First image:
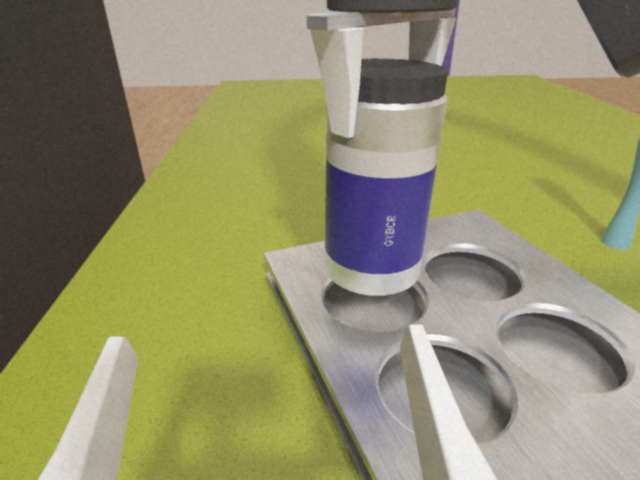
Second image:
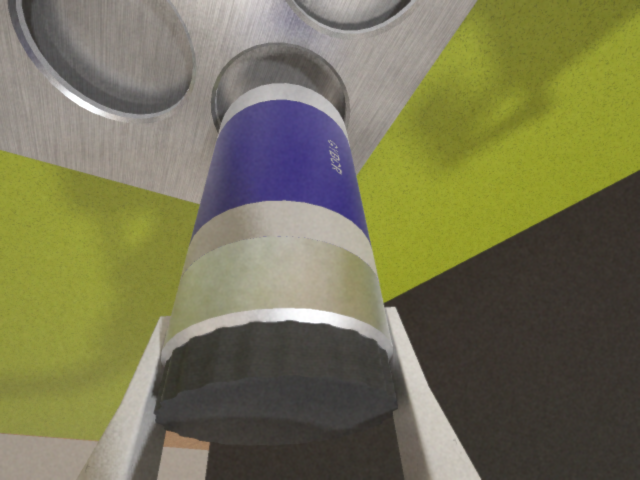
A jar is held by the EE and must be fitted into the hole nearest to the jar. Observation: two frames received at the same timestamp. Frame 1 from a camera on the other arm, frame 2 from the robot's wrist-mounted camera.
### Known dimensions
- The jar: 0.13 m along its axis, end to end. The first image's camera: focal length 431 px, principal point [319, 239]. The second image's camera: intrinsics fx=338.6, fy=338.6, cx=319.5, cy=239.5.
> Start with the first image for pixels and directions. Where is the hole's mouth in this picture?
[374, 294]
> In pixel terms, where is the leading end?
[371, 267]
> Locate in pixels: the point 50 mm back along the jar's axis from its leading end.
[377, 202]
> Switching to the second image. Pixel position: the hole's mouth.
[282, 117]
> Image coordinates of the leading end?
[284, 144]
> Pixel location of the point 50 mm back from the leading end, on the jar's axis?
[283, 211]
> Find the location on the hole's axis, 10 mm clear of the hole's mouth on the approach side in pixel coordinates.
[281, 127]
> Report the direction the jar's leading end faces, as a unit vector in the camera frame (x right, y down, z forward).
[-0.06, -0.74, 0.67]
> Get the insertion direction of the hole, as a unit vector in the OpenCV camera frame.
[-0.07, -0.75, 0.65]
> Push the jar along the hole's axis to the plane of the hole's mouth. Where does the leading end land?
[284, 122]
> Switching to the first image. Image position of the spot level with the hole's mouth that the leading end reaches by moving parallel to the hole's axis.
[369, 293]
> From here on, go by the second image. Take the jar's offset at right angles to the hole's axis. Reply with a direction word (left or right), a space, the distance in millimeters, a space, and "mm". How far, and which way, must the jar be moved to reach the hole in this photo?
left 1.5 mm
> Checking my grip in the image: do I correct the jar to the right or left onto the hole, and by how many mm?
Left, 1.5 mm
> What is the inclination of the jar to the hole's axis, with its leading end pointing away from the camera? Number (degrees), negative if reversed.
1
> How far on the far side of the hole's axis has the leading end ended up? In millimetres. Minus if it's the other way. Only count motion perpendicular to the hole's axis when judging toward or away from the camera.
2.8
